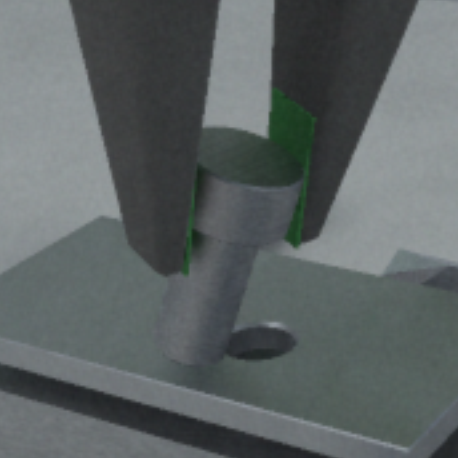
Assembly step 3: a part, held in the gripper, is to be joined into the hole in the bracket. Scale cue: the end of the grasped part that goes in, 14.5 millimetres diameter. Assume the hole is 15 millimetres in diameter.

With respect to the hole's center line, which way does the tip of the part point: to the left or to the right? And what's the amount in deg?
18° left
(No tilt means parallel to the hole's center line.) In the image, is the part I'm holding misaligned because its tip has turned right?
No
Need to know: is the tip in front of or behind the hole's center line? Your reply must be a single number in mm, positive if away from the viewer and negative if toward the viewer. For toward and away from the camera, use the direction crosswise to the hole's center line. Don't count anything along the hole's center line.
-7.9
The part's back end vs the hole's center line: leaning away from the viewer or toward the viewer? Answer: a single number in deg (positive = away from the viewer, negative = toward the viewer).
-6
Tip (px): (187,349)
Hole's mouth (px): (258,340)
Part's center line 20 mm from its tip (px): (213,262)
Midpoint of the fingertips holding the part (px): (225,245)
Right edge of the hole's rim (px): (295,337)
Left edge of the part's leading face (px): (157,343)
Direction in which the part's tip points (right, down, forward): [-0.30, 0.80, 0.52]
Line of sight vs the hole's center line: 62°
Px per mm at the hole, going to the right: 5.0
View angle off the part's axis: 57°
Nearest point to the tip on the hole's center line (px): (257,324)
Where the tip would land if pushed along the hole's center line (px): (189,365)
